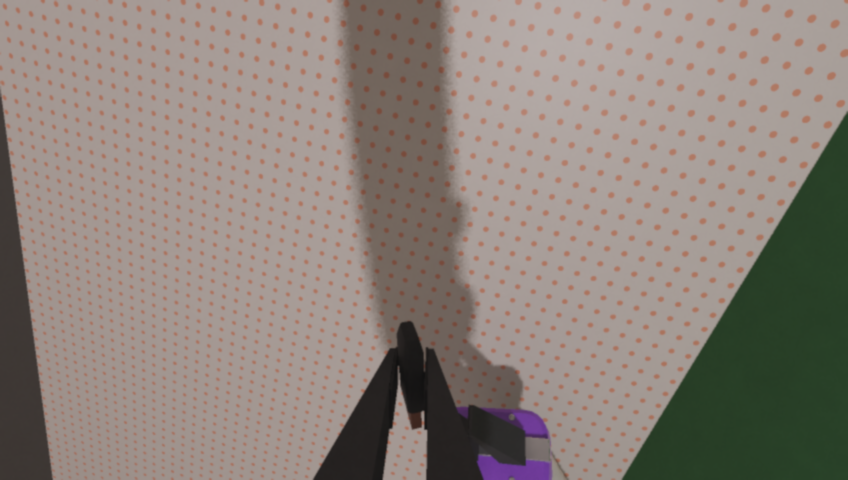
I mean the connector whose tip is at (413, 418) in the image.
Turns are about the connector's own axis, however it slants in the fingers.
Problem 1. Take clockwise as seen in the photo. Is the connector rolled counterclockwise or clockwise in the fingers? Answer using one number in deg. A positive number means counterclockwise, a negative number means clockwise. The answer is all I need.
15

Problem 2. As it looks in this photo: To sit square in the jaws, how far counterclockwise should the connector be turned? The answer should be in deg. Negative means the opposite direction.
-15

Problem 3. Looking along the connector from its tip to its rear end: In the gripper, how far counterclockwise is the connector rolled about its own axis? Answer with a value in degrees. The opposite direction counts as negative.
-15
